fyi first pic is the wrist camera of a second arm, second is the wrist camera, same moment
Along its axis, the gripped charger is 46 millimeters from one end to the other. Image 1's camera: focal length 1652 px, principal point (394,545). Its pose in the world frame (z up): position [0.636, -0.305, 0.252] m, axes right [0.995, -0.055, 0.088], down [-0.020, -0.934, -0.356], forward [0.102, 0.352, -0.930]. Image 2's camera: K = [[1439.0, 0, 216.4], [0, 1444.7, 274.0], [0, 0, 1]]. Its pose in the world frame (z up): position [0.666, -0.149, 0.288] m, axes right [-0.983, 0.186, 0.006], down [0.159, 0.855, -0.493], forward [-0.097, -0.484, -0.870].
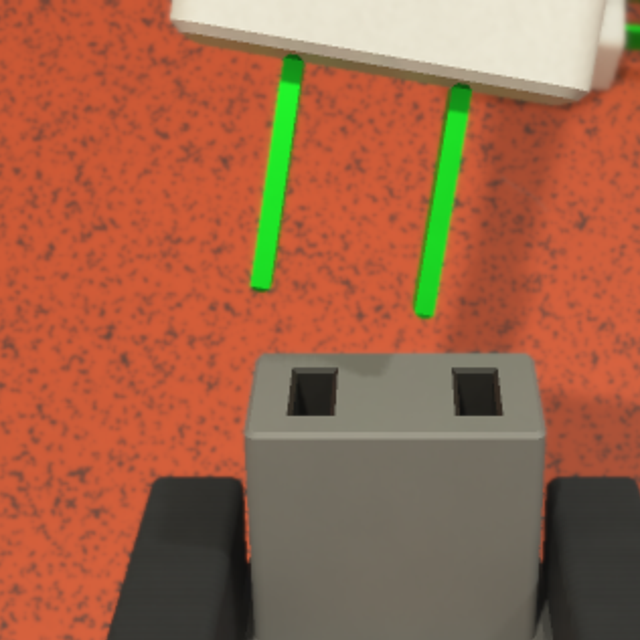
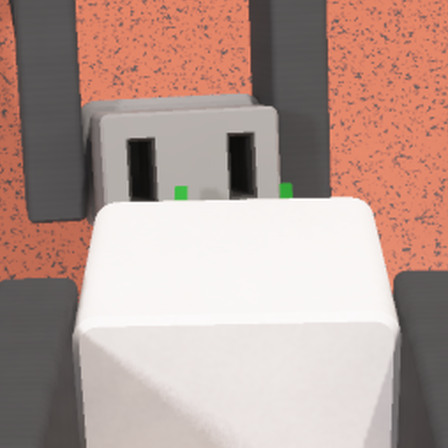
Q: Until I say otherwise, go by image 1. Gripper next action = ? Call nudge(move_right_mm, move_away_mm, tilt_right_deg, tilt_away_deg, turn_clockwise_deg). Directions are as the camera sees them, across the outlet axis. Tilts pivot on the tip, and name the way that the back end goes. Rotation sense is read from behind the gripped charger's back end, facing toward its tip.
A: nudge(4.1, -4.7, -10, -18, 0)
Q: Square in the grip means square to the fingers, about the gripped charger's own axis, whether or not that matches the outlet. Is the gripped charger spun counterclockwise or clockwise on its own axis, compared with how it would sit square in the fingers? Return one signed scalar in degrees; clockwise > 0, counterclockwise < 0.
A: 0
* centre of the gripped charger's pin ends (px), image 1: (341,302)
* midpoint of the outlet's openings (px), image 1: (394,390)
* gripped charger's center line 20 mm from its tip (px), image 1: (383,40)
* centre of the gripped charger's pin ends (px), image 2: (233,207)
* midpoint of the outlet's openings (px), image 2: (192,168)
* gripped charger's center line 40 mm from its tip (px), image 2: (236,368)
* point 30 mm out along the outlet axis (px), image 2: (231,184)
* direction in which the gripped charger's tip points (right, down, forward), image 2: [0.00, -0.44, 0.90]
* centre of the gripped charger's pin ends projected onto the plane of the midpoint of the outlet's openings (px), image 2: (226,203)
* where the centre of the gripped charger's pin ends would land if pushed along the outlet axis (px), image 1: (342,364)
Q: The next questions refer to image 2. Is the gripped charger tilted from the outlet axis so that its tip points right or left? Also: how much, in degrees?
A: right, 9 degrees
